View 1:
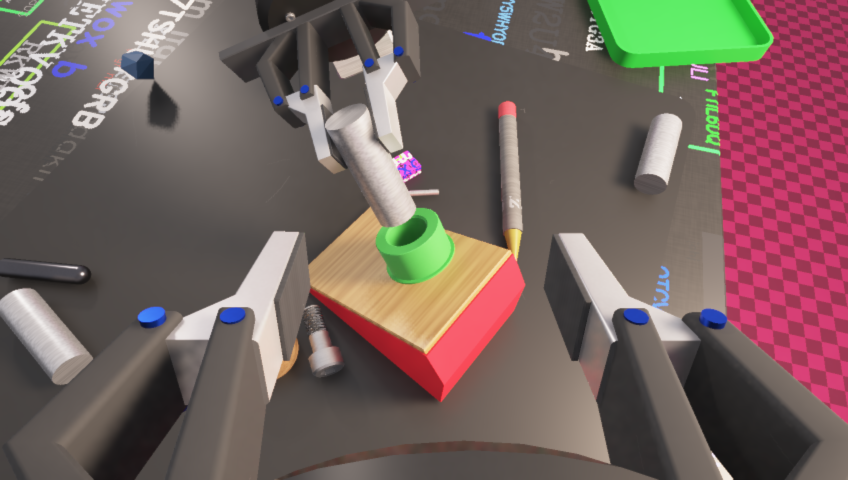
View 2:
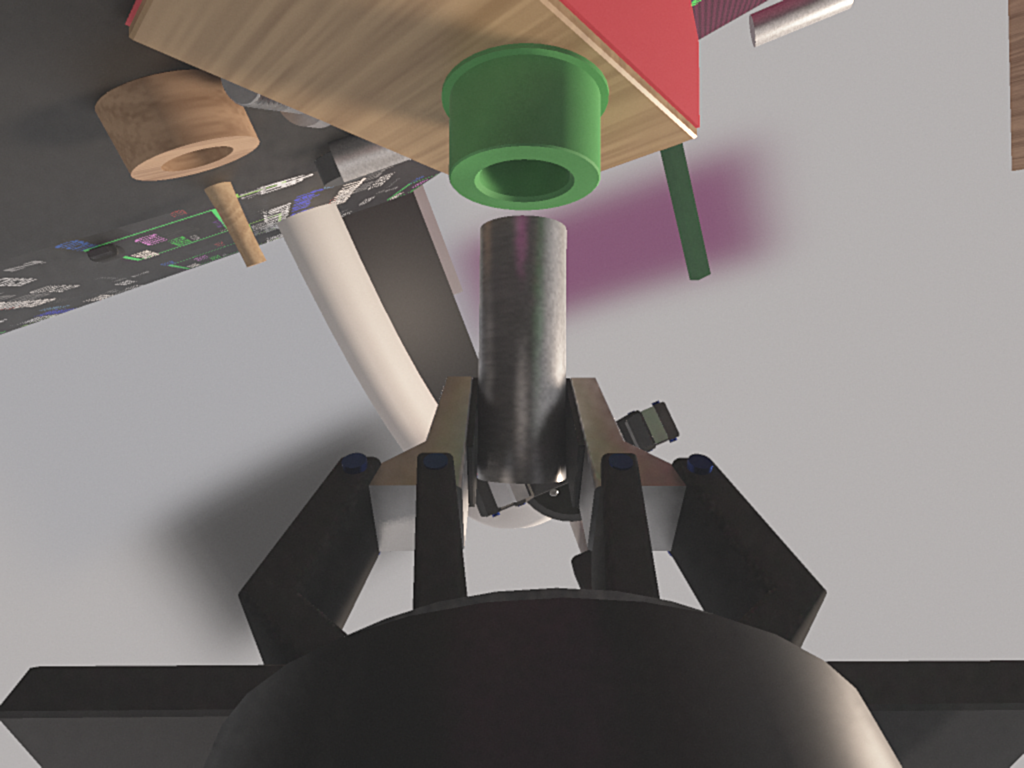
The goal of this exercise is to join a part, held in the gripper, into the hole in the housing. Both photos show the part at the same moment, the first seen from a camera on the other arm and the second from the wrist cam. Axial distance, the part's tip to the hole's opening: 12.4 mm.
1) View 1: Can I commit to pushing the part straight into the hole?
Yes. It's lined up and straight, so slide it straight in.
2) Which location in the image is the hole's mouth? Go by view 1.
(406, 230)
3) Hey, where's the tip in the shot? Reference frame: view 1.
(397, 213)
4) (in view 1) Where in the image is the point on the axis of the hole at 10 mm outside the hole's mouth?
(399, 216)
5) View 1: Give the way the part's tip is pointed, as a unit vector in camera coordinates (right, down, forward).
[0.37, 0.71, 0.60]
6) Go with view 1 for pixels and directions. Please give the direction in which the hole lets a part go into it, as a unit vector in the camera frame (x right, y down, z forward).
[0.36, 0.71, 0.60]
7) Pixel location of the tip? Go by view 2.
(523, 230)
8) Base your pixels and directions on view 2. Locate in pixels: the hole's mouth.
(524, 182)
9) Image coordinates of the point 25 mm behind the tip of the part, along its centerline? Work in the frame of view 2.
(522, 329)
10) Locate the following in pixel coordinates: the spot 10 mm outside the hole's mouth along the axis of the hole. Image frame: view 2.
(524, 221)
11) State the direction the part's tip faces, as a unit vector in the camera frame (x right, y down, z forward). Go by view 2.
[0.01, -1.00, 0.04]
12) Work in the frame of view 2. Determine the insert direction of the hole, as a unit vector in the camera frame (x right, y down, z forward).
[0.01, -1.00, 0.04]
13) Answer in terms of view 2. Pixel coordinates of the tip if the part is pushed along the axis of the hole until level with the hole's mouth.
(523, 182)
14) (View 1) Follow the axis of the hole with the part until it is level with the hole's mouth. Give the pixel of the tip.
(405, 230)
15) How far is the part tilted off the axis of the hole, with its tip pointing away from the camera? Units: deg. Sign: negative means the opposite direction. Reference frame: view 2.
0
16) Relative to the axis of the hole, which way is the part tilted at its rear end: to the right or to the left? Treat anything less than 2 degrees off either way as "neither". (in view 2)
neither
